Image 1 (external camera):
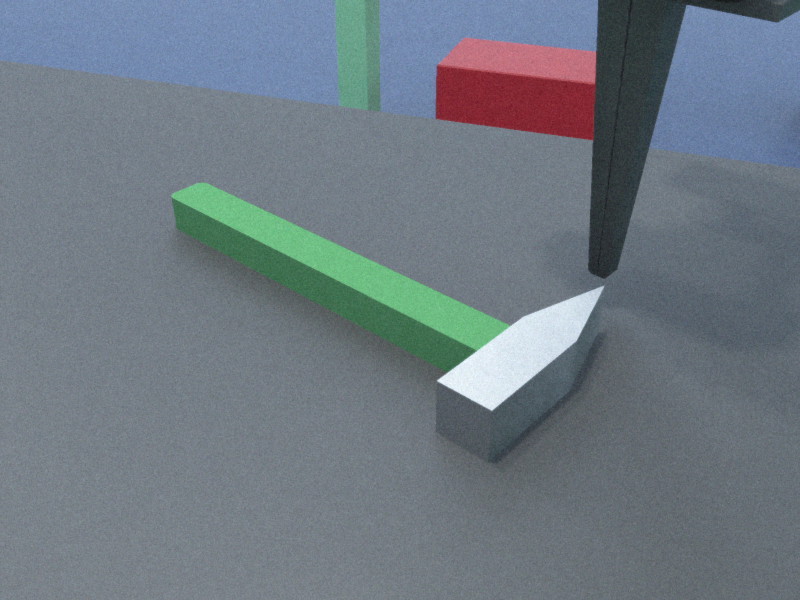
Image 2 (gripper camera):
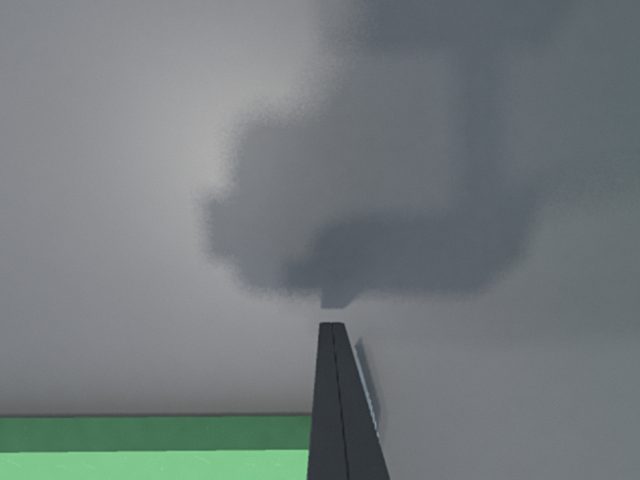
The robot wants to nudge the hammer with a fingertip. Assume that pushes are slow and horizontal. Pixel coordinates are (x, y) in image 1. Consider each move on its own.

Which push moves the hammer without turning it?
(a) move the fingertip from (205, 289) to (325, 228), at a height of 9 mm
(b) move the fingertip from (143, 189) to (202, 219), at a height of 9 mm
(b)
